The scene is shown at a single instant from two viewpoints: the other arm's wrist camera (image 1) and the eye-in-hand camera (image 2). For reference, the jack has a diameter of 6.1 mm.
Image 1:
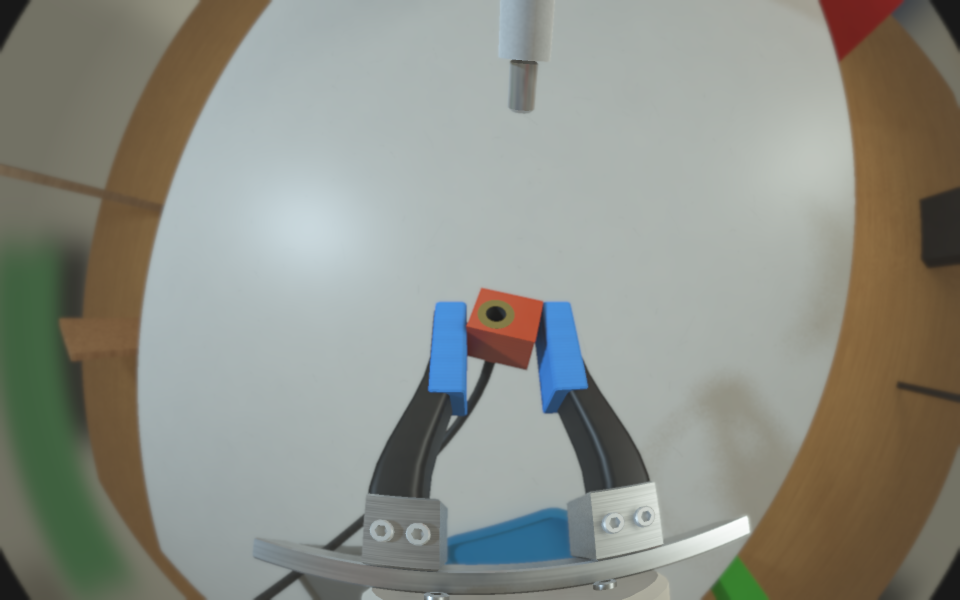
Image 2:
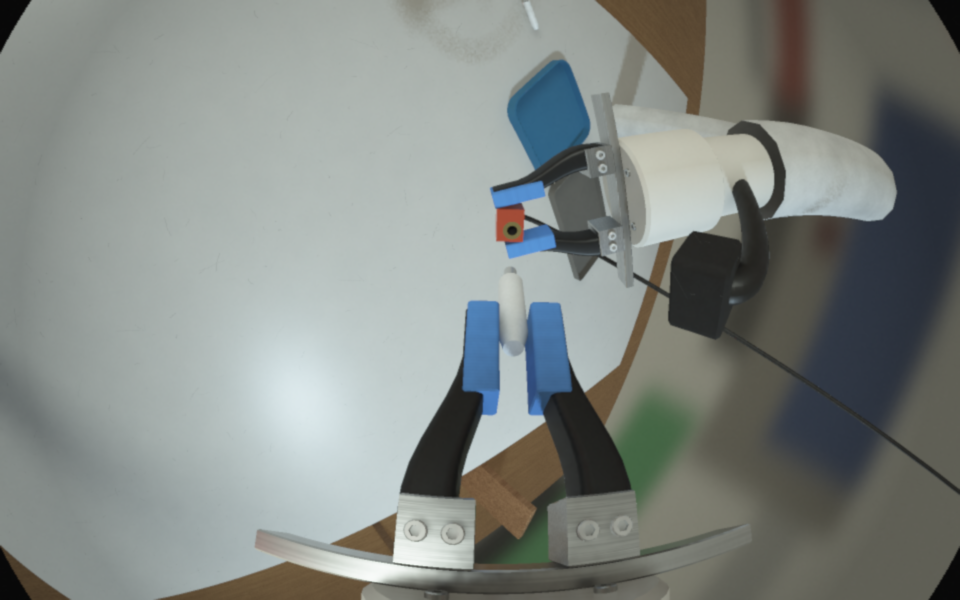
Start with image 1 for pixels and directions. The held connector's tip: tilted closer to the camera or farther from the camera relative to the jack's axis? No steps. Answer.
closer
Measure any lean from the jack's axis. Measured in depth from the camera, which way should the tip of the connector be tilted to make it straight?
Away from the camera
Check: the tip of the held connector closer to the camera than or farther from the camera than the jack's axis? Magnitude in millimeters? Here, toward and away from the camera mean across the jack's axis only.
5.3 mm farther
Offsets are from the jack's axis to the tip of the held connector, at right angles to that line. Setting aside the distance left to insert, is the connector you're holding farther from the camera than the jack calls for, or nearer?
Farther
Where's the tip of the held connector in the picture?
(520, 111)
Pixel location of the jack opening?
(496, 313)
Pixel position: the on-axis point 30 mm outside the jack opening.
(503, 230)
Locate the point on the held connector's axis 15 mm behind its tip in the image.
(525, 39)
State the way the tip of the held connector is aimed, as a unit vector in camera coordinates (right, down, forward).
[-0.02, 0.70, 0.71]
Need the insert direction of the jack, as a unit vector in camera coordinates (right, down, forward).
[-0.02, 0.66, 0.75]
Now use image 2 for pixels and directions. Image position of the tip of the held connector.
(510, 271)
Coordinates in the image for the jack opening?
(512, 230)
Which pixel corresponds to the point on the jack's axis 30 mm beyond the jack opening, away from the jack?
(516, 249)
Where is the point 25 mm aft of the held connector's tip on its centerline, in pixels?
(511, 302)
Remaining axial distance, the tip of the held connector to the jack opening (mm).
56.5 mm
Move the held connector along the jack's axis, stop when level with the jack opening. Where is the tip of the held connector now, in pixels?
(502, 229)
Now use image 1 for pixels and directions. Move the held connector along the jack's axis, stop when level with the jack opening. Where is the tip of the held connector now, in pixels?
(502, 301)
